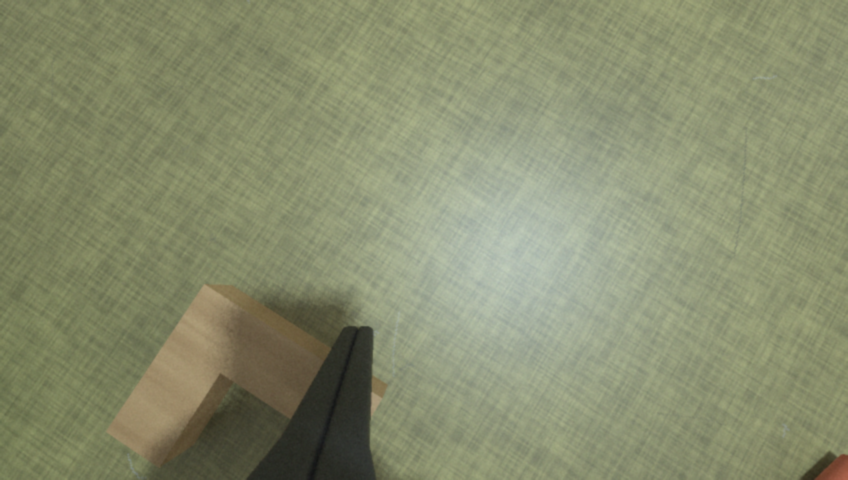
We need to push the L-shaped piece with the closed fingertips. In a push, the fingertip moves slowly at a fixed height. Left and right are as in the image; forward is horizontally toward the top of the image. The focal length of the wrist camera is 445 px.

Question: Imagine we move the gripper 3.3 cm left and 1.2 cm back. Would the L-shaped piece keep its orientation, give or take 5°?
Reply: No
